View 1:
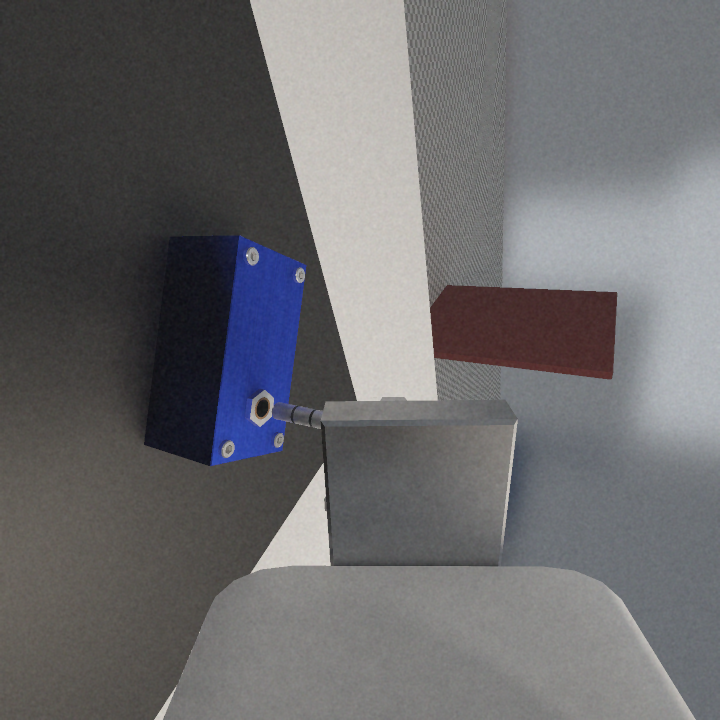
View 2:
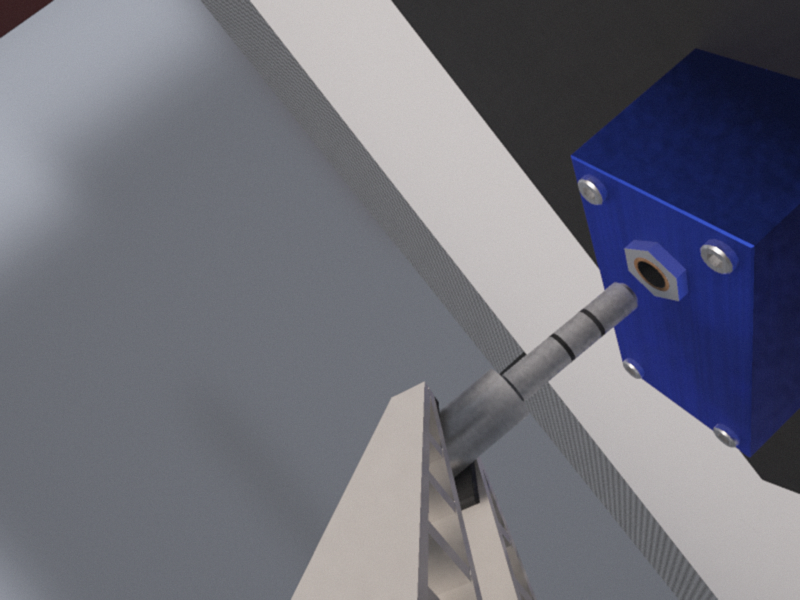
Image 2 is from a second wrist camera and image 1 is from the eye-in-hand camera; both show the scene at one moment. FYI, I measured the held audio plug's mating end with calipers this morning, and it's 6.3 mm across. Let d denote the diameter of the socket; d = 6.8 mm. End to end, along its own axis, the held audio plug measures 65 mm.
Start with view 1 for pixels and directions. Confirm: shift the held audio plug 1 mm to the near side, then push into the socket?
No. Swing the held audio plug's tail end 3° to the near side, pivoting on its tip. Then make that move, and slide it straight in.
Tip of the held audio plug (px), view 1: (275, 410)
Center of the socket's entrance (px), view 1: (262, 408)
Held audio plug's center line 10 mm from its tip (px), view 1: (298, 414)
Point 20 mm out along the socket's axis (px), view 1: (306, 417)
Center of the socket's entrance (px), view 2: (651, 274)
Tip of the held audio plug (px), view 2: (628, 292)
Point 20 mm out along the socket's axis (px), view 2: (576, 342)
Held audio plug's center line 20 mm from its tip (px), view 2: (549, 358)
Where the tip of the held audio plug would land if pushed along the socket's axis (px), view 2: (649, 273)
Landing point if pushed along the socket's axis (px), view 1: (263, 407)
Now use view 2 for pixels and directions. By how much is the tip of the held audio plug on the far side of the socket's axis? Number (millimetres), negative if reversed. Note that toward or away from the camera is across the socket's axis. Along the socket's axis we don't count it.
1
